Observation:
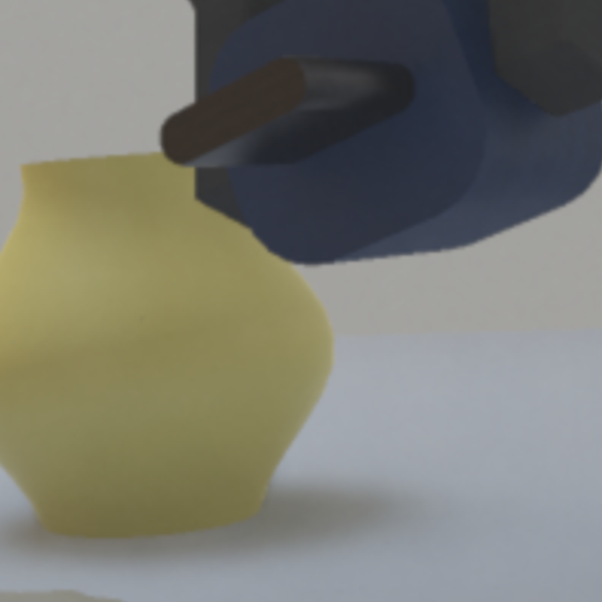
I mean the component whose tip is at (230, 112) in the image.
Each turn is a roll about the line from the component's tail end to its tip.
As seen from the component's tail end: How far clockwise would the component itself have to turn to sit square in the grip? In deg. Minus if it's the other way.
-3

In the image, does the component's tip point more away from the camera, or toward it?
toward

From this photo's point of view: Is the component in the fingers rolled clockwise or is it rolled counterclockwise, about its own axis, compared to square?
counterclockwise
